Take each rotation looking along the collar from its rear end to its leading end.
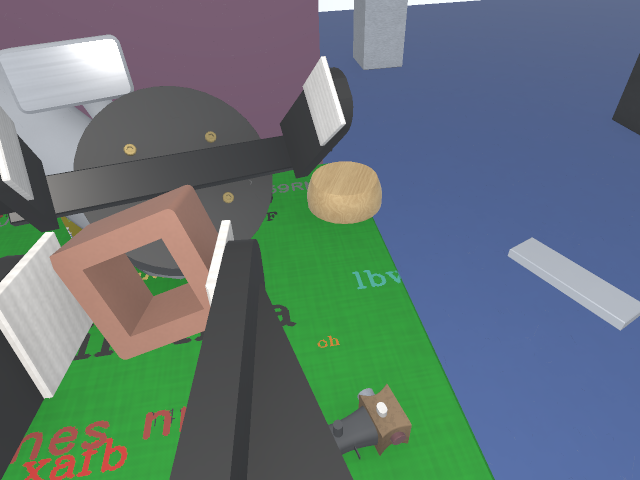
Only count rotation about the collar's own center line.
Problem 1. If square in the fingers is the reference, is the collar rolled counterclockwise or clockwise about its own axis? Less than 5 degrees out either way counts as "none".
counterclockwise
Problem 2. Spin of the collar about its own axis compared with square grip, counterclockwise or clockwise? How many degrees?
counterclockwise, 19 degrees
